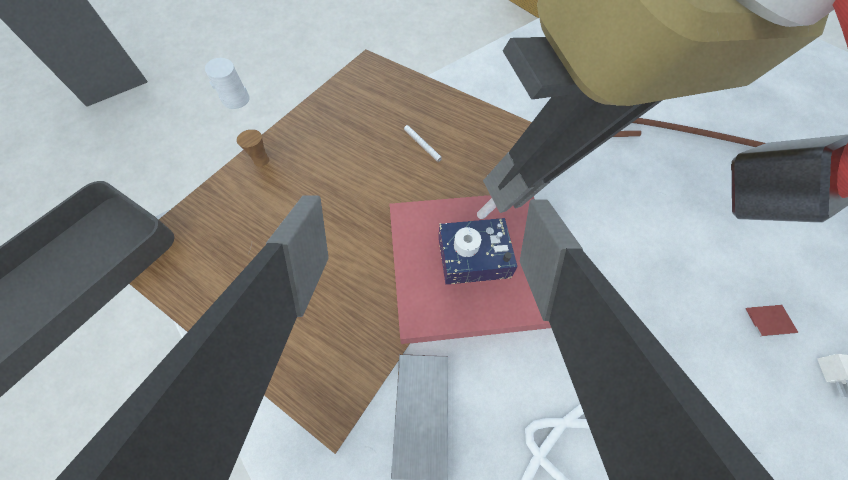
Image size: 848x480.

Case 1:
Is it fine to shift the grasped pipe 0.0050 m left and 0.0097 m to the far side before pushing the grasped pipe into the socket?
Not yet. That move goes the wrong way. Swing the grasped pipe's rear end 19° left, pivoting on its lower end. Move the grasped pipe 0.0050 m left and 0.0097 m to the near side. Then push it straight in.
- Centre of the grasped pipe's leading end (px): [480, 215]
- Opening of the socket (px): [468, 238]
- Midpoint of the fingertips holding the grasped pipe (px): [502, 193]
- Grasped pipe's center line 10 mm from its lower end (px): [487, 208]
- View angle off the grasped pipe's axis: 39°
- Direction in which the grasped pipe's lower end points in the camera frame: [-0.33, 0.39, 0.86]
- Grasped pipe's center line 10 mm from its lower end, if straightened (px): [482, 207]
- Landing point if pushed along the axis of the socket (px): [476, 230]
